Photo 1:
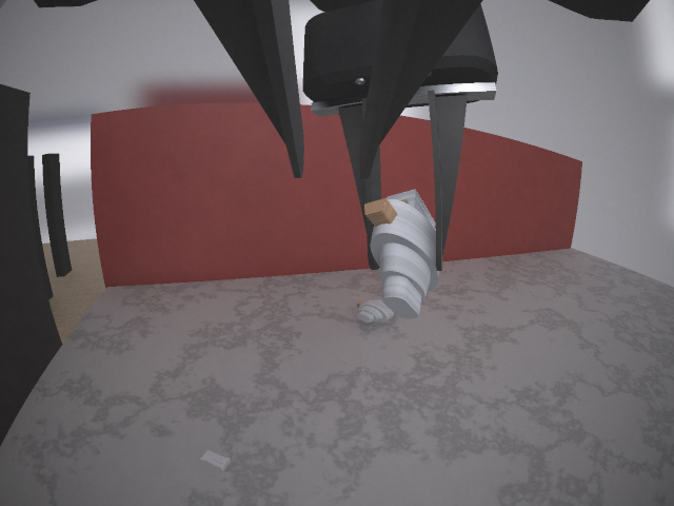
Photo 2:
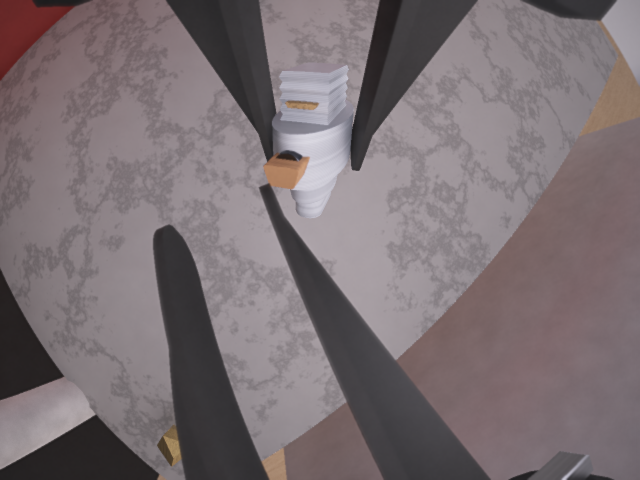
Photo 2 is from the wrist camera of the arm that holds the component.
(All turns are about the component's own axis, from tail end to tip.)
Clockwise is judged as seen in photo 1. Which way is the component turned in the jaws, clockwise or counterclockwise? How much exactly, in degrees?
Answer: counterclockwise, 17°
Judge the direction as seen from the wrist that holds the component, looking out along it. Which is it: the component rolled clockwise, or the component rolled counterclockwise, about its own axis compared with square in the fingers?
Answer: clockwise
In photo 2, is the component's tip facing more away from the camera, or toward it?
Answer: away
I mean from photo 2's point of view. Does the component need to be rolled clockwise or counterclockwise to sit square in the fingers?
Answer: counterclockwise
